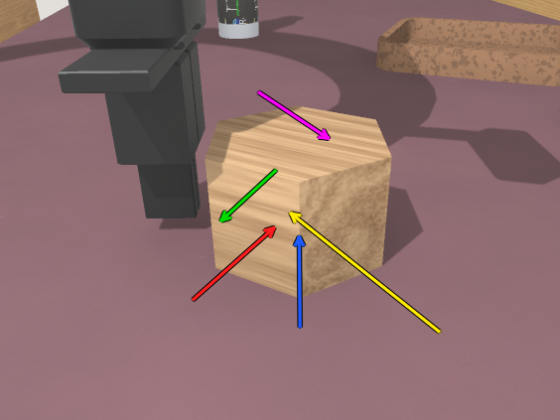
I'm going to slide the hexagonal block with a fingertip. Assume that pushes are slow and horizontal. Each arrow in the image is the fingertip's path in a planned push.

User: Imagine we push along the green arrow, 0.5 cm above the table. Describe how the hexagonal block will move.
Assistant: It slides, and turns counterclockwise by about 40° (seen from above).
